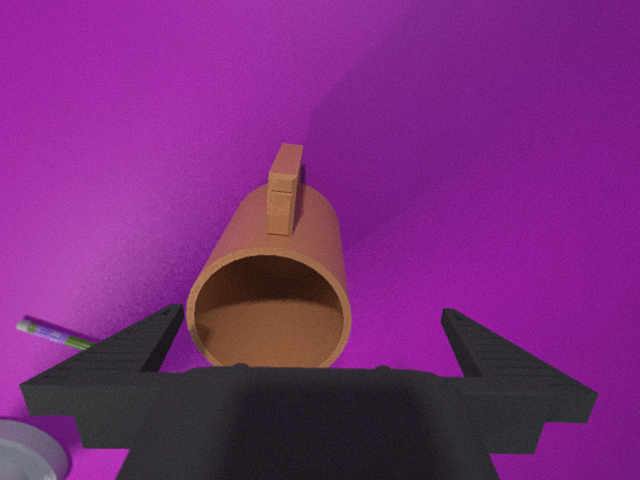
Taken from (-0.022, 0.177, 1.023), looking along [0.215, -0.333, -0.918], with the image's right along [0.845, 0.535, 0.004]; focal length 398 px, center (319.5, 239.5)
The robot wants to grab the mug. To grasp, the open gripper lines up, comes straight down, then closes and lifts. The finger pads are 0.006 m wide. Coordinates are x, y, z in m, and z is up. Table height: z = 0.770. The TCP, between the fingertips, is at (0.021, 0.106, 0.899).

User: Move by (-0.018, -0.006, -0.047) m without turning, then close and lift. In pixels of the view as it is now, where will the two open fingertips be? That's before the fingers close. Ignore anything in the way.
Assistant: (174, 247) and (375, 251)

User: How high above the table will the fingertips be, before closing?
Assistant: 0.082 m

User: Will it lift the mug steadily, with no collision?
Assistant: Yes.

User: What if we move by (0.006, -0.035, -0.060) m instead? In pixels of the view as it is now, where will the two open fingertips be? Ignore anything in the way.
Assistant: (201, 300) and (377, 303)

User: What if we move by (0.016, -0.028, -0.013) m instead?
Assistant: (200, 358) and (421, 361)

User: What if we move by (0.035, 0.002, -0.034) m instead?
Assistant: (278, 300) and (483, 304)

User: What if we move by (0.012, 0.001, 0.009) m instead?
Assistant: (209, 337) and (477, 341)

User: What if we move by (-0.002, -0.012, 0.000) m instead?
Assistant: (165, 331) and (417, 335)

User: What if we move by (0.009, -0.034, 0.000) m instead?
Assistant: (167, 381) and (404, 385)

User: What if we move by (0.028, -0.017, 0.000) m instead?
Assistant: (231, 373) and (469, 377)
